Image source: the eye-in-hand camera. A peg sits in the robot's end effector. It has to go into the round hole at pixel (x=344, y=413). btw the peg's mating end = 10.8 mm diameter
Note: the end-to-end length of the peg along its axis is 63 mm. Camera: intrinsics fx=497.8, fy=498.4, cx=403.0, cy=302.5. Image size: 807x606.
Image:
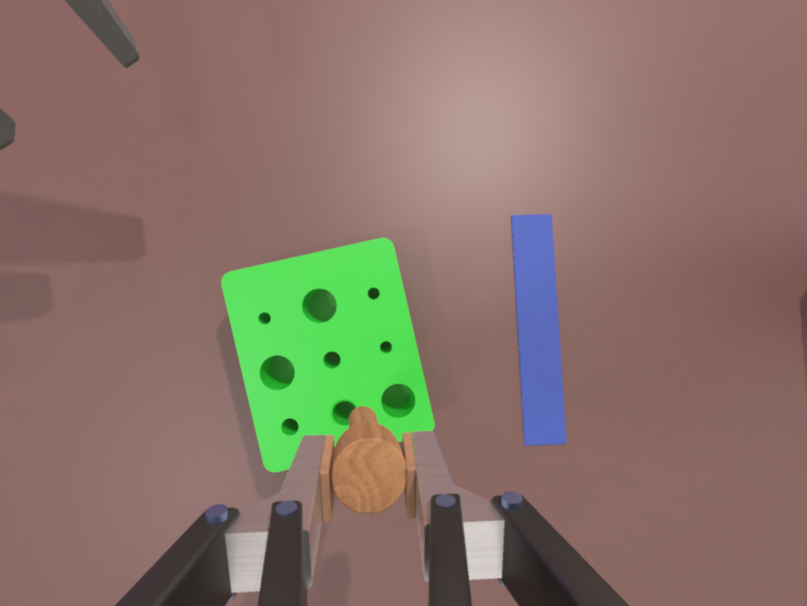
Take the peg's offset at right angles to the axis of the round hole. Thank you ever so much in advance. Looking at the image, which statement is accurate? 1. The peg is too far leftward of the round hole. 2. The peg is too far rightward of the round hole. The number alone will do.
2

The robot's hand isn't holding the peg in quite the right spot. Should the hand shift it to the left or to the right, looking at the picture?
It should shift it to the left.

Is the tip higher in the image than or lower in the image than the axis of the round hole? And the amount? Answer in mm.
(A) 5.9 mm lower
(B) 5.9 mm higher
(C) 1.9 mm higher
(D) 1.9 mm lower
B

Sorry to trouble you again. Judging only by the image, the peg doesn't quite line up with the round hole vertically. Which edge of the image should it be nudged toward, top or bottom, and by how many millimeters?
Bottom, 5.9 mm

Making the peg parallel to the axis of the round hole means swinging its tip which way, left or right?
right

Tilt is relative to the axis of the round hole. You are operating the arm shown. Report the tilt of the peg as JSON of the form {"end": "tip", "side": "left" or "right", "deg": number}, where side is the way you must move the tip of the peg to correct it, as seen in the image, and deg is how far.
{"end": "tip", "side": "right", "deg": 3}
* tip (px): (362, 420)
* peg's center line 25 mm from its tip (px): (365, 437)
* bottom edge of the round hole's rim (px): (344, 426)
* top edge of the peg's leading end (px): (362, 406)
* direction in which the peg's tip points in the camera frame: [-0.11, 0.00, 0.99]
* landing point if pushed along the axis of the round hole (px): (364, 400)
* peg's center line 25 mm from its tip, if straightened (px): (361, 437)
